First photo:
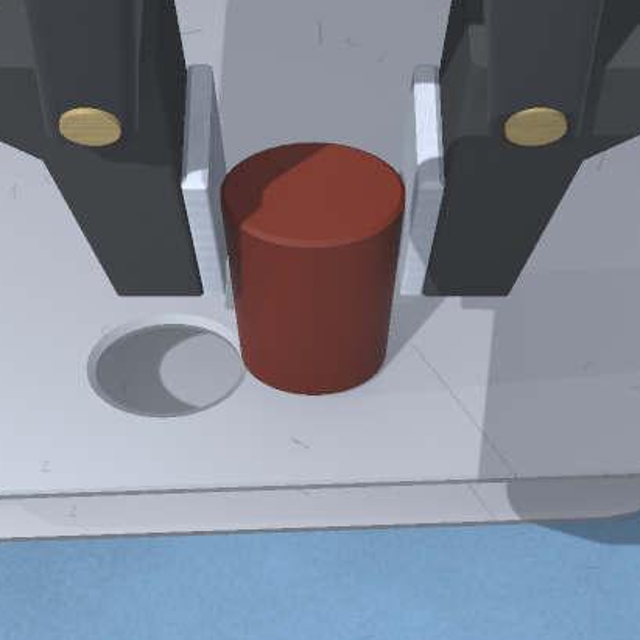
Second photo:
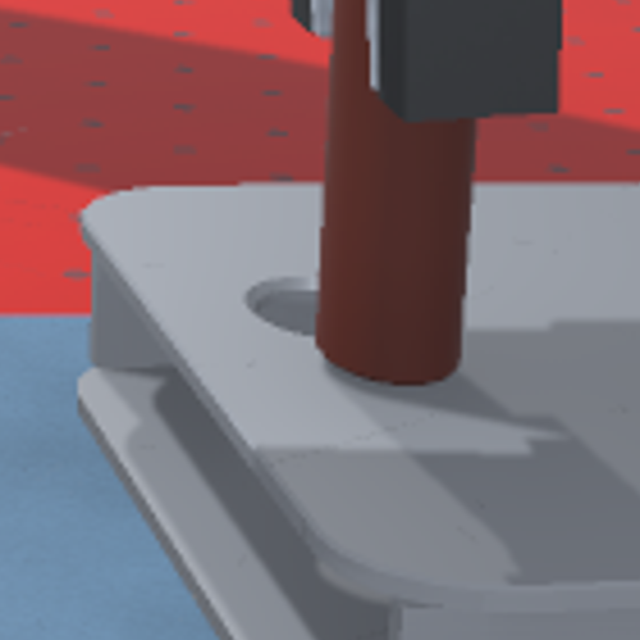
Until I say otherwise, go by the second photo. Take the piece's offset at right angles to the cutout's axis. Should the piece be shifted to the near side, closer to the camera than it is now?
No

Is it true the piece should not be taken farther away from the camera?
No

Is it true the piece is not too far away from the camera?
Yes

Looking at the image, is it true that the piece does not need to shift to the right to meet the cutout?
Yes

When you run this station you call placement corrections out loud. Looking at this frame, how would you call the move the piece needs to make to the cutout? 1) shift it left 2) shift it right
1
